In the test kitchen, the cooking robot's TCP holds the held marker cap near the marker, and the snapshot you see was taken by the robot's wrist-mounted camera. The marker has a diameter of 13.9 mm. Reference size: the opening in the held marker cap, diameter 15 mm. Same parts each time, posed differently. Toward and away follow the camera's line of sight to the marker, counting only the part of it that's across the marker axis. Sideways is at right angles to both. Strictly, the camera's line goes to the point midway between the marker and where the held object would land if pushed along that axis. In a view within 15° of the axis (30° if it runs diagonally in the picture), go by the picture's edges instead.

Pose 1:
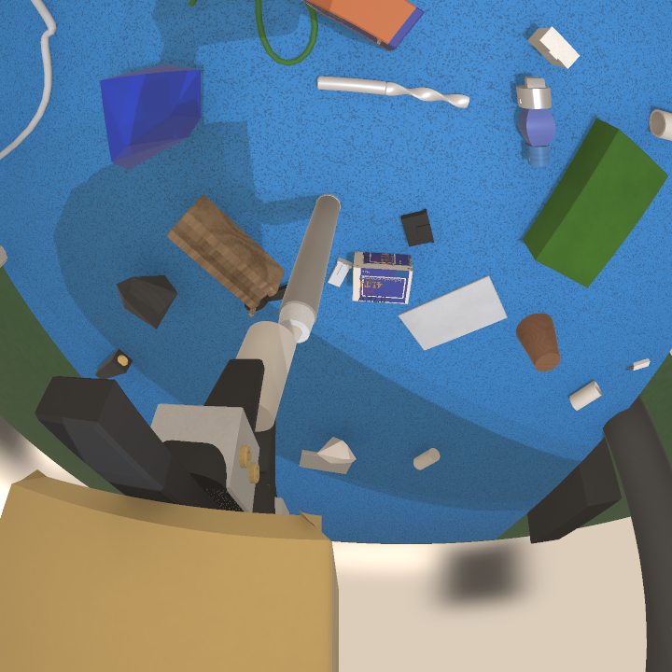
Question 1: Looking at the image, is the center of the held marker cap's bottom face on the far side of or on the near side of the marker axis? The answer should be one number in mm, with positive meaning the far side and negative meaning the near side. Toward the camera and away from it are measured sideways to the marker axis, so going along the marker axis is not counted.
-0.9
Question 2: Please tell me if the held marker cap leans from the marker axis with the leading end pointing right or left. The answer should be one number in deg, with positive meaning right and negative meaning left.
2.3

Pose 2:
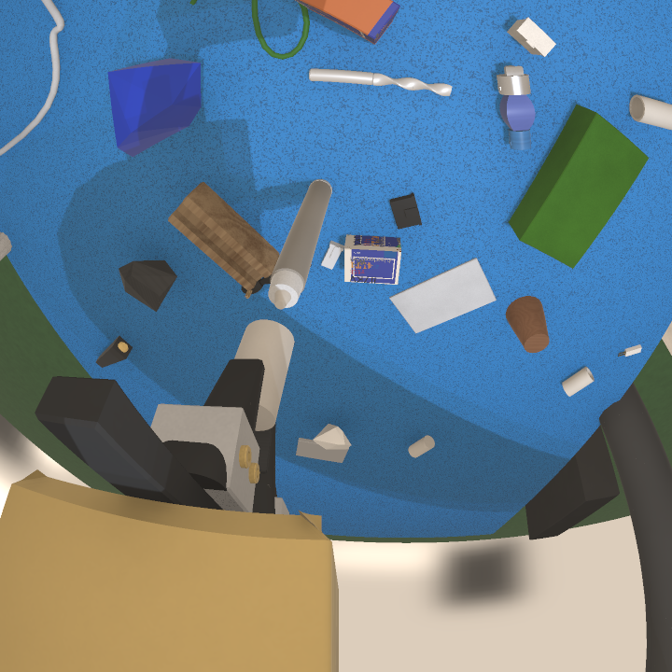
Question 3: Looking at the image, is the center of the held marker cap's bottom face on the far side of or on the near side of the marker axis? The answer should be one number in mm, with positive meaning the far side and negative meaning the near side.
0.0
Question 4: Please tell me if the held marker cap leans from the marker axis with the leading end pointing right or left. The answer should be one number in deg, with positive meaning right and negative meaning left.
0.0

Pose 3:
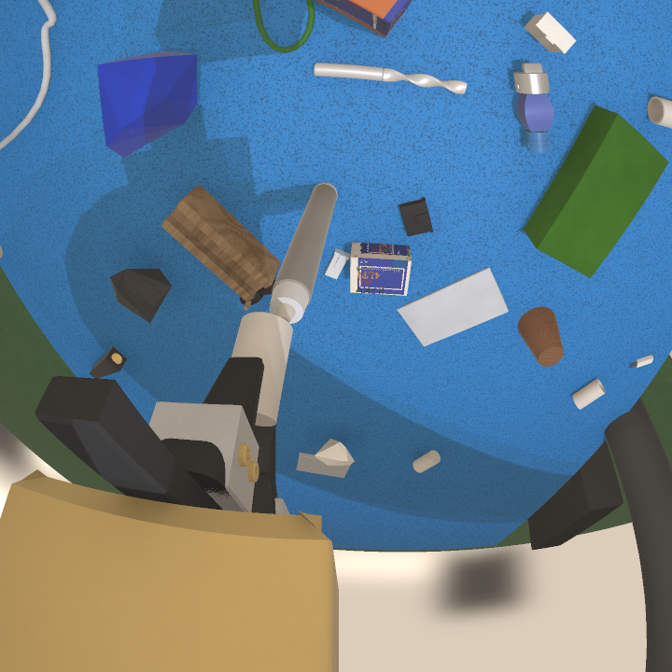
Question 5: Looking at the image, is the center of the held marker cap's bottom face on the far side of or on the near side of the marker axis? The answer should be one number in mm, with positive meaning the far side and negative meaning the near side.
1.9
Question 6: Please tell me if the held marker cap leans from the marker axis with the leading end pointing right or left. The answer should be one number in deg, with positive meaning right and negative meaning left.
-4.9

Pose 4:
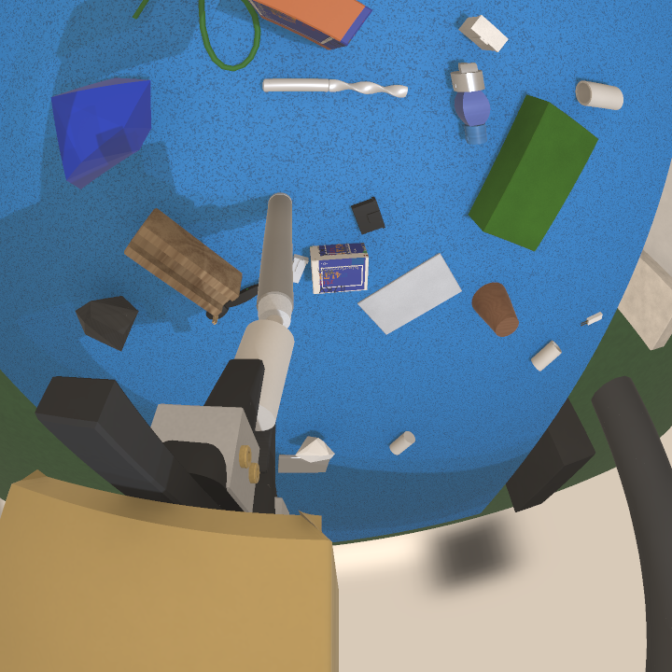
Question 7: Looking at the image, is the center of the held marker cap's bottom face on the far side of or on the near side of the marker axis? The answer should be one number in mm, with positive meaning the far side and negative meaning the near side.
-2.1
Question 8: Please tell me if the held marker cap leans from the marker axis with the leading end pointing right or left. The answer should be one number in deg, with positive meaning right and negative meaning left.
11.6

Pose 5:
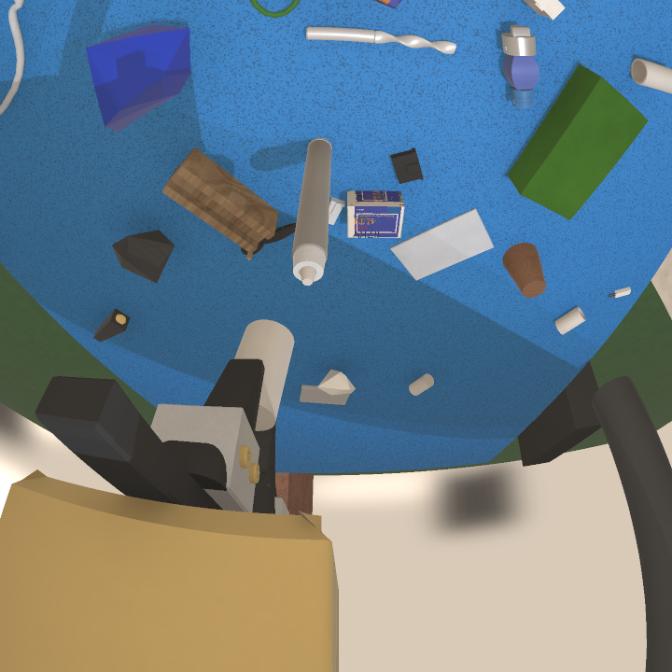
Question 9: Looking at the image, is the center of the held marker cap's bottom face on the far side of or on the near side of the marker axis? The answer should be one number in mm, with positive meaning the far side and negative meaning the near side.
2.7
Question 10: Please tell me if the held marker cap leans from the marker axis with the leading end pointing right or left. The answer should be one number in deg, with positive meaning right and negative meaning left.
7.0

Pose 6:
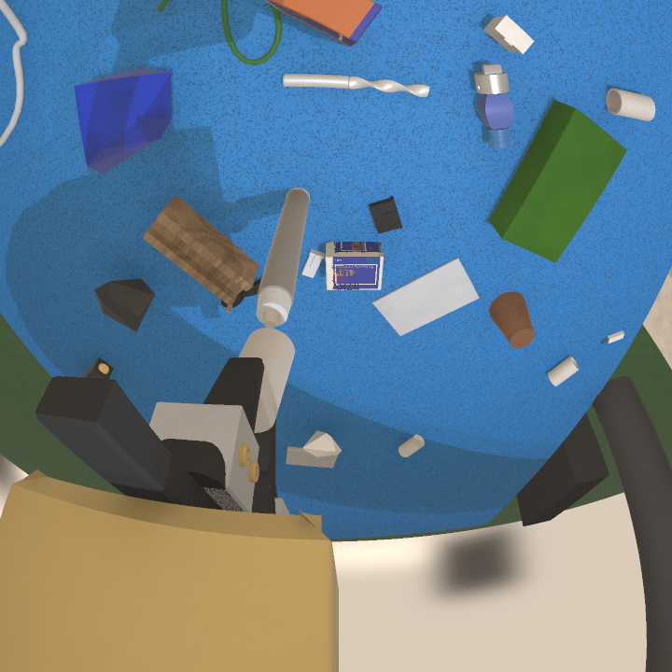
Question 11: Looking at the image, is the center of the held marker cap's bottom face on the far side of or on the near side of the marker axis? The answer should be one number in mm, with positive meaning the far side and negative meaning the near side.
2.9
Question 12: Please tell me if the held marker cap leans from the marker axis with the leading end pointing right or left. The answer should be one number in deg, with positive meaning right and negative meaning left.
7.5

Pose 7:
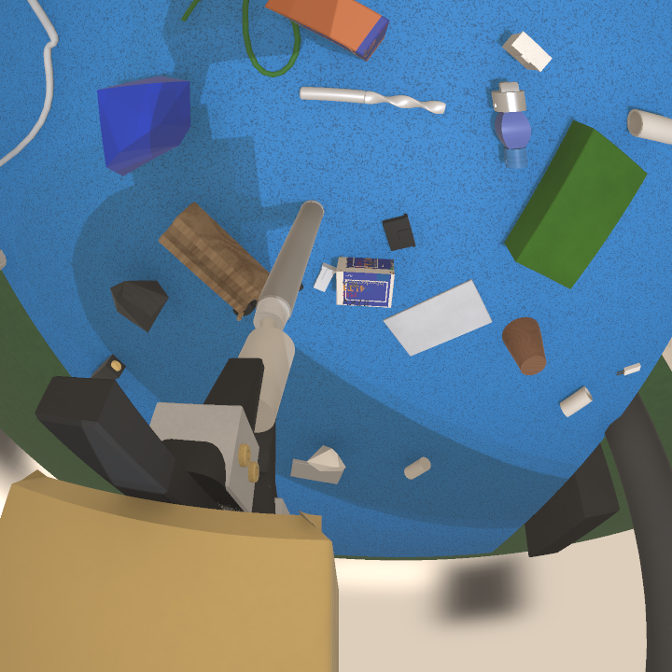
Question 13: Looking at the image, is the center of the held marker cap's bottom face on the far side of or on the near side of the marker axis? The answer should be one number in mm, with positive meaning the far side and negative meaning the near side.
-1.5
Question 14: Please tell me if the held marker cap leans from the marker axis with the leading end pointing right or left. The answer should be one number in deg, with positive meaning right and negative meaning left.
2.3

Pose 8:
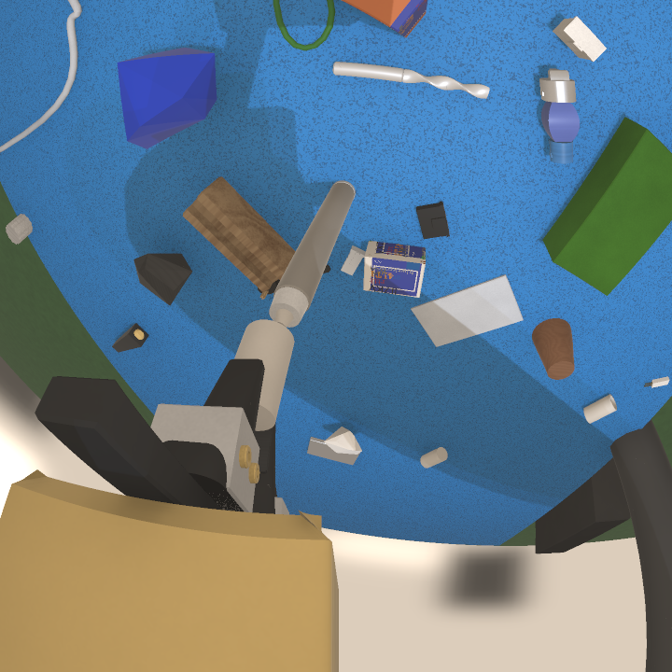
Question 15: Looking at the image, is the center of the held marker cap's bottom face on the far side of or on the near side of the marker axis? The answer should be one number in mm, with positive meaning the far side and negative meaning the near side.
1.9
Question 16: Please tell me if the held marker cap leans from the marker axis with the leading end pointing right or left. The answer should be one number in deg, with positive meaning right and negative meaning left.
-5.1
